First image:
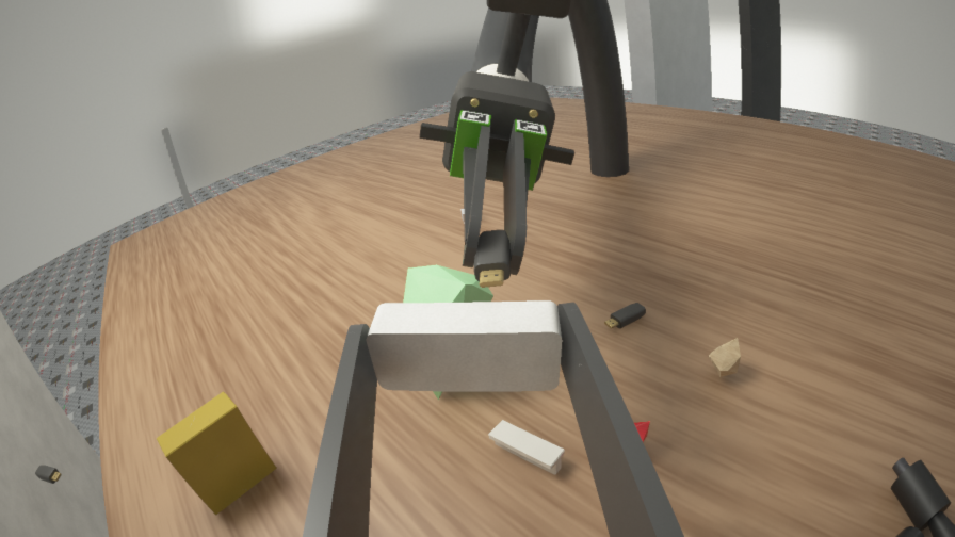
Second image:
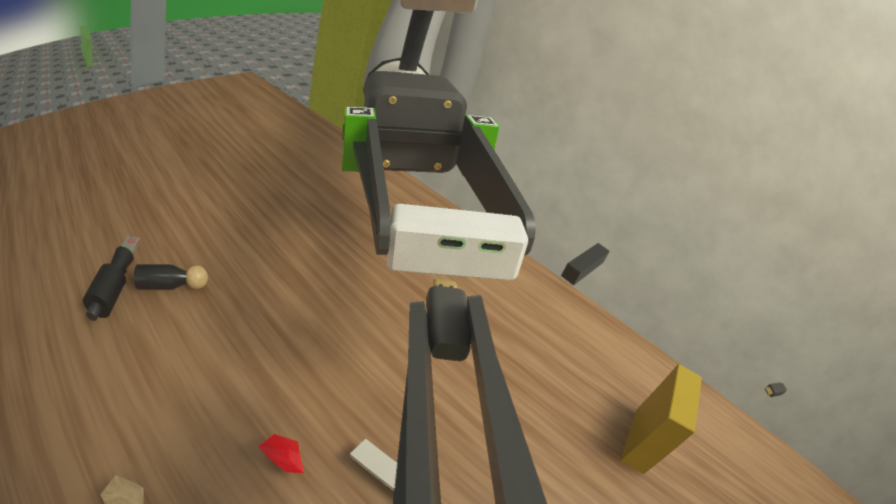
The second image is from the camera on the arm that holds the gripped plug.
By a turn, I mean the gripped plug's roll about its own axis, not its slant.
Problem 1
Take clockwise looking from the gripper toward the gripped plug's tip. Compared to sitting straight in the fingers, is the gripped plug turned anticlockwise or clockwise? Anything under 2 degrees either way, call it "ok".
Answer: clockwise
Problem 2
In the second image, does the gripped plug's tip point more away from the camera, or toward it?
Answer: away
